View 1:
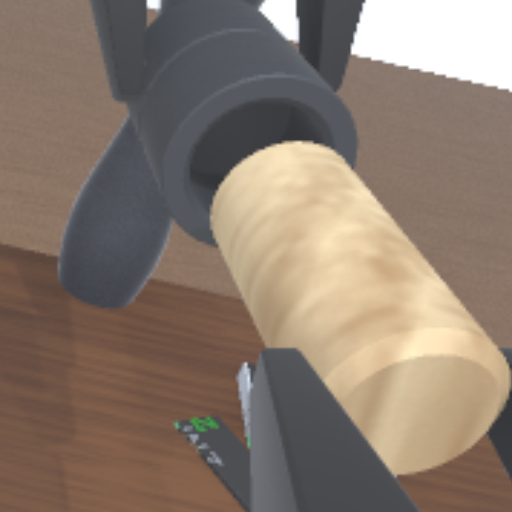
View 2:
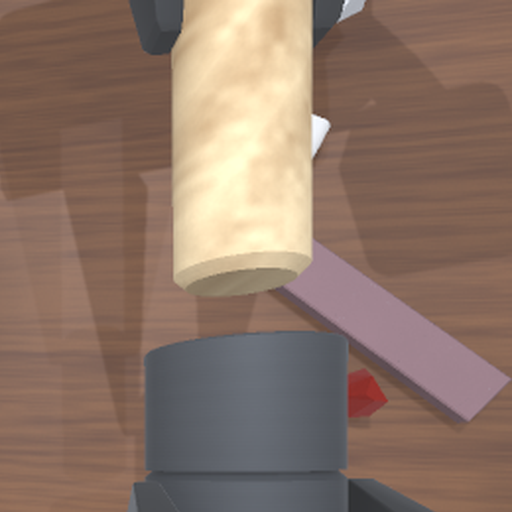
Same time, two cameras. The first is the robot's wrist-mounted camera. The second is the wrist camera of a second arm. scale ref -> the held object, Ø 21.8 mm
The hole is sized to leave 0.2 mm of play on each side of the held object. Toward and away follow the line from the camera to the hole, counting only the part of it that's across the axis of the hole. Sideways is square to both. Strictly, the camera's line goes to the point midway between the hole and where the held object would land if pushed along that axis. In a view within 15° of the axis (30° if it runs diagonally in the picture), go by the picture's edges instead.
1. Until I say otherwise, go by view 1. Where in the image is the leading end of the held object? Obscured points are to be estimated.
[278, 201]
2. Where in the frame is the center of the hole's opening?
[258, 168]
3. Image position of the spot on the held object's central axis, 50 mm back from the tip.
[411, 413]
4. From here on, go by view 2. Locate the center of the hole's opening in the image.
[239, 349]
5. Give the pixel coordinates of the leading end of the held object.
[239, 283]
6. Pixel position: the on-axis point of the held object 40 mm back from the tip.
[238, 50]
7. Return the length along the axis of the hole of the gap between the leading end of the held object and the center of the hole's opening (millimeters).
11 mm
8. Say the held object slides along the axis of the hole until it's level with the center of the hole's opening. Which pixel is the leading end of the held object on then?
[239, 349]
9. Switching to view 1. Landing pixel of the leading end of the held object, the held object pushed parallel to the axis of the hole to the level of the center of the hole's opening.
[258, 168]
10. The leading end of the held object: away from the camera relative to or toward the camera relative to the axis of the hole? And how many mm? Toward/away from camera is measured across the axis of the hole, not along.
0 mm
